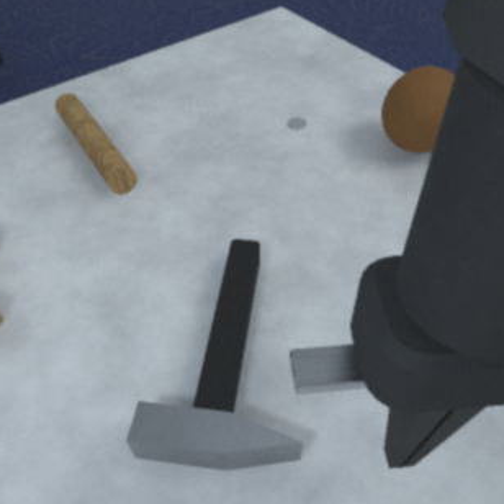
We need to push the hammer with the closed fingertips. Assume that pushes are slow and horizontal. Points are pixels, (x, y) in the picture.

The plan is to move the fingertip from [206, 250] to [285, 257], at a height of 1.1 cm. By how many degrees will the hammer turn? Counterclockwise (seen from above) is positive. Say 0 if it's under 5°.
-19
